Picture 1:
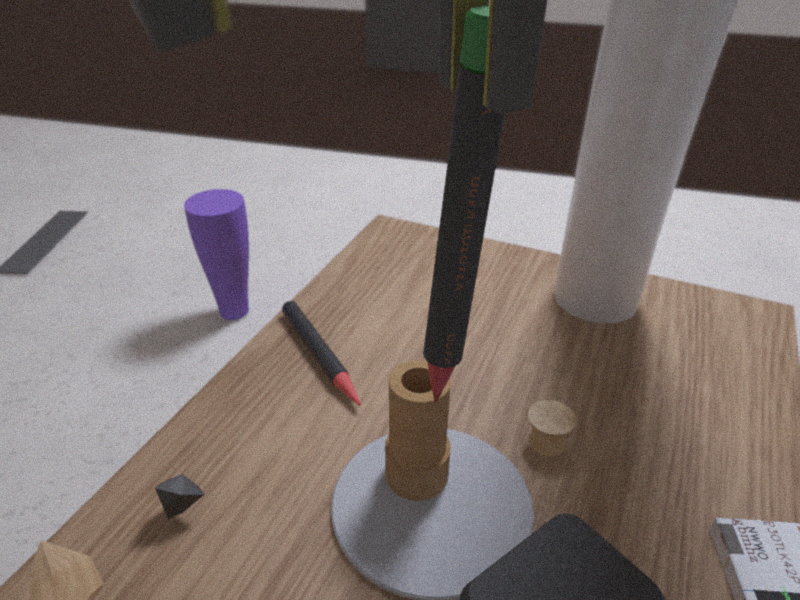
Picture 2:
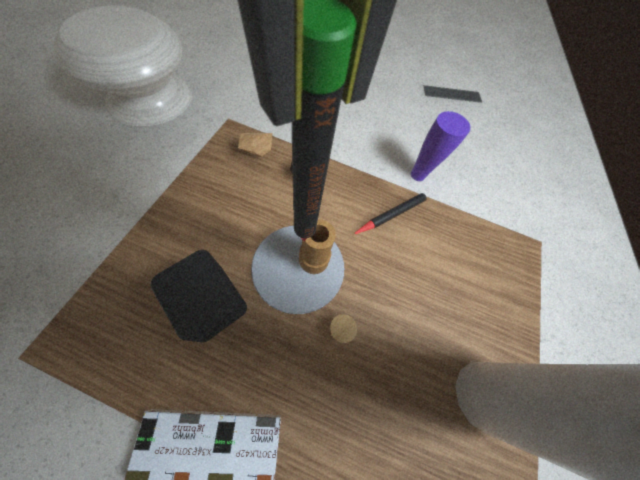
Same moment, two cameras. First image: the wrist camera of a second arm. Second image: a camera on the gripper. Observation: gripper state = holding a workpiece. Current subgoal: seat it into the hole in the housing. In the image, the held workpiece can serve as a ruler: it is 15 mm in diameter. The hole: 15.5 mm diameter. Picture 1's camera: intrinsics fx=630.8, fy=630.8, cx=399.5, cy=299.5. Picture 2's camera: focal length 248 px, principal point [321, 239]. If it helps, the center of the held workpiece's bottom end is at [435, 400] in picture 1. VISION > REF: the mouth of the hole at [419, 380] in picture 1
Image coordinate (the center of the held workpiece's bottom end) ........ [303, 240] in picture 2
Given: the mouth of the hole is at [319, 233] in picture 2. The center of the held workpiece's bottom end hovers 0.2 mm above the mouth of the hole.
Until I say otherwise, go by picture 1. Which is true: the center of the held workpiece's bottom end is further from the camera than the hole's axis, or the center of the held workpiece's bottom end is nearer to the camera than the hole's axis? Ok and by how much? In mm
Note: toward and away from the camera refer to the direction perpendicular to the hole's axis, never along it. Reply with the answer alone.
nearer, 12 mm
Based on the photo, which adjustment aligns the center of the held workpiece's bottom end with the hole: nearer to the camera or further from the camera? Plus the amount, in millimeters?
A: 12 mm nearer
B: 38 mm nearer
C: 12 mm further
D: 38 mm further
C
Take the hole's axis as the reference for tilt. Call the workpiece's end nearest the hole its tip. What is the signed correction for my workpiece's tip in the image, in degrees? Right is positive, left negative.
4°
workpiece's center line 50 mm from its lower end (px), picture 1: [451, 298]
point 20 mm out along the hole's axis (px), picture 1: [420, 342]
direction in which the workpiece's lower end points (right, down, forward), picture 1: [-0.08, 0.81, 0.58]
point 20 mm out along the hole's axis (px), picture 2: [321, 221]
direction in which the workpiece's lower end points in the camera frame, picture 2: [-0.10, 0.35, 0.93]
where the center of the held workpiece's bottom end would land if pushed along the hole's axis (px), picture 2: [303, 240]
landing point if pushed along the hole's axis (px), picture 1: [435, 400]
